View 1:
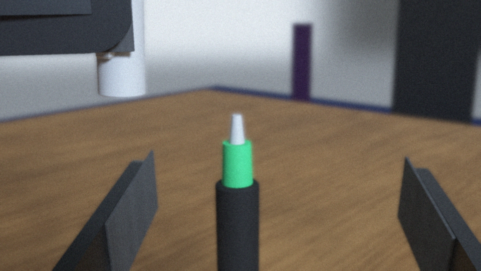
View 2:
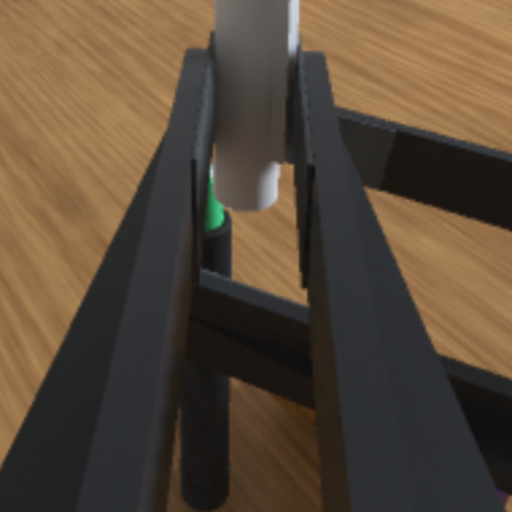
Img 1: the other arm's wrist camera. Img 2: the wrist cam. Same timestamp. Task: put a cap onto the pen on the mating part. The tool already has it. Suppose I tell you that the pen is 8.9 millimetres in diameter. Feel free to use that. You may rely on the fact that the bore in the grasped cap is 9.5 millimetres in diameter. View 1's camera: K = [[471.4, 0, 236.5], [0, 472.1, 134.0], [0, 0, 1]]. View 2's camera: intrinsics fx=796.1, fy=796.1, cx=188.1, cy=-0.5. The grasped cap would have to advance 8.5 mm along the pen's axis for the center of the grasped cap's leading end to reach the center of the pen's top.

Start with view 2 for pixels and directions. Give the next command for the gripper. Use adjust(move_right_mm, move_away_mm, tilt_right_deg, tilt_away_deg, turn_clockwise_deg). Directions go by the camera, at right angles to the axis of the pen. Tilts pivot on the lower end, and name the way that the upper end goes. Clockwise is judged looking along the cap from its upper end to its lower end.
adjust(-8.3, 30.2, 0, -2, 0)
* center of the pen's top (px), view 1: [236, 115]
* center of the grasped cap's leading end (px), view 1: [122, 94]
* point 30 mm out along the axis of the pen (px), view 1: [235, 2]
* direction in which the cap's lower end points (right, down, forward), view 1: [-0.03, 0.97, 0.24]
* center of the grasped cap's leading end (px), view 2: [245, 194]
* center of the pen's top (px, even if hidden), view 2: [203, 142]
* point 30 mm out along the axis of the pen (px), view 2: [202, 16]
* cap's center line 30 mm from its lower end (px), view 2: [249, 38]
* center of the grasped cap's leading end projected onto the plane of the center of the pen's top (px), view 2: [244, 233]
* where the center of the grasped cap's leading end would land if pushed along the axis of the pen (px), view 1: [124, 128]
